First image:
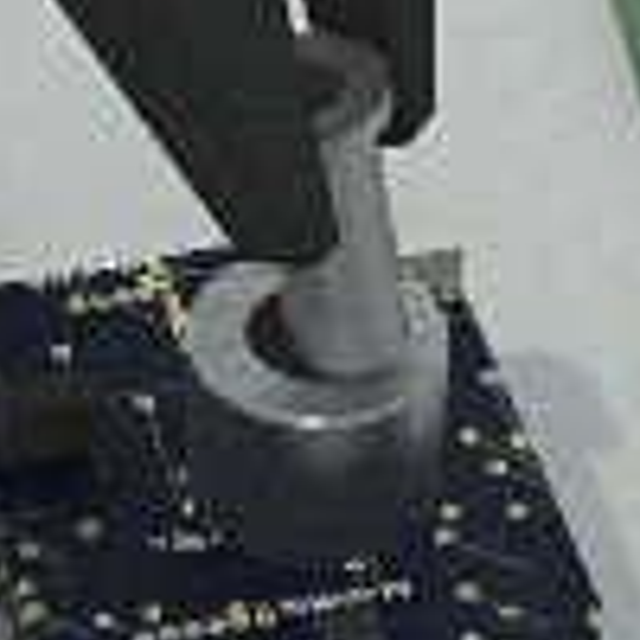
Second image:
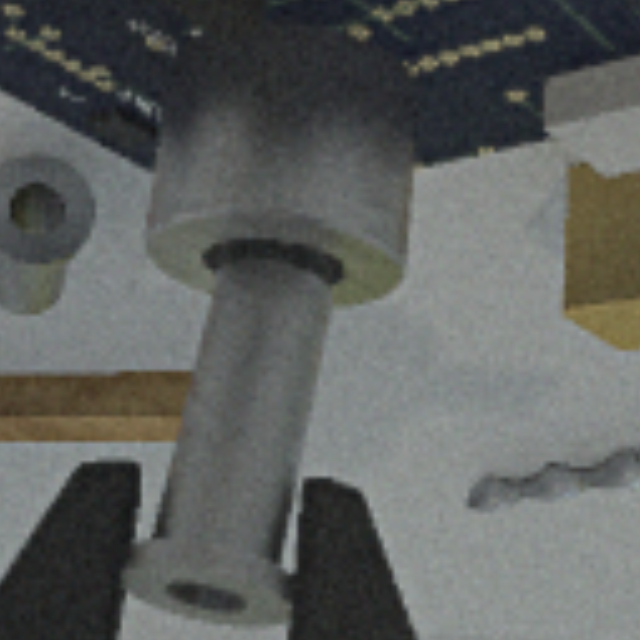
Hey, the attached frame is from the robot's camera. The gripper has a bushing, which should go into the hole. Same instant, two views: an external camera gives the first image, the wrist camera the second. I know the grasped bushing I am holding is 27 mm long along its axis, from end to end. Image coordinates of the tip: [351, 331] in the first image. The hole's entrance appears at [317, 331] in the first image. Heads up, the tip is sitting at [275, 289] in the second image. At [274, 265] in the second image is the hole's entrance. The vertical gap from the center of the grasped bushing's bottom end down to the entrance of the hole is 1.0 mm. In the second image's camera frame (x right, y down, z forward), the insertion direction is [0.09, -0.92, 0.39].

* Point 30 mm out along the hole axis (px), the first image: [326, 53]
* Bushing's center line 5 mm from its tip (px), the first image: [342, 288]
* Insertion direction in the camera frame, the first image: [0.00, 0.68, 0.74]
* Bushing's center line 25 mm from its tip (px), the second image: [211, 571]
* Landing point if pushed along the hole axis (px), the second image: [276, 278]
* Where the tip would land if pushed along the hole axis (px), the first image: [350, 340]

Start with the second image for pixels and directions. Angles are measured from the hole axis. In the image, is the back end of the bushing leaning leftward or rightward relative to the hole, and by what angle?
Leftward, 5°

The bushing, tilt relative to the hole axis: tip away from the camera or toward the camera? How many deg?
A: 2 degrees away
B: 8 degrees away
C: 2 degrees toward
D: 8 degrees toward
B

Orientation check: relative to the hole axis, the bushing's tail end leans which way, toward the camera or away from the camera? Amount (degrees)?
Toward, 8 degrees

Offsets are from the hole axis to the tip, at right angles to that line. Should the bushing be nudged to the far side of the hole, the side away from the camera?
No
